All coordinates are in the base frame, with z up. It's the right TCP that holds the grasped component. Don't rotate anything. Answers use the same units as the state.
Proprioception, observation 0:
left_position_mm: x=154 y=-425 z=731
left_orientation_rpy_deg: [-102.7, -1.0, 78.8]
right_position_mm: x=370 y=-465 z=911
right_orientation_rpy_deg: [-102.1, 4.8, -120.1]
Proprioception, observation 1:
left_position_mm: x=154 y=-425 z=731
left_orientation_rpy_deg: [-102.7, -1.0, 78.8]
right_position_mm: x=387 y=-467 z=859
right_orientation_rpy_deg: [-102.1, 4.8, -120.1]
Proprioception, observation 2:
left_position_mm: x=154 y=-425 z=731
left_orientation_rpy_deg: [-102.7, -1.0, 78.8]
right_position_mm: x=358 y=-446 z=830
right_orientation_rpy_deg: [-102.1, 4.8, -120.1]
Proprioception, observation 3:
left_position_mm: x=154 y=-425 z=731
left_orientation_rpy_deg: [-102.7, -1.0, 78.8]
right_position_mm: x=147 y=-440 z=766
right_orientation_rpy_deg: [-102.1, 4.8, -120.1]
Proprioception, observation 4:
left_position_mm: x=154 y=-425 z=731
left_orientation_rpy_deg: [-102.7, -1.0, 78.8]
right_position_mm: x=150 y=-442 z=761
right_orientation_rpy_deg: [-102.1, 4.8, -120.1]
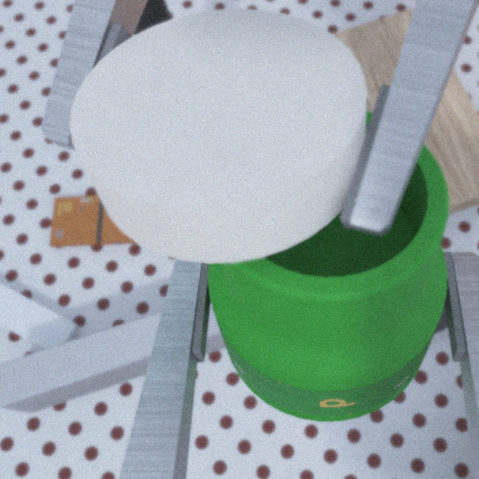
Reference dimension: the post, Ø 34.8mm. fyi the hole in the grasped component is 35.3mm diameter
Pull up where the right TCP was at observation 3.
x=147 y=-440 z=766
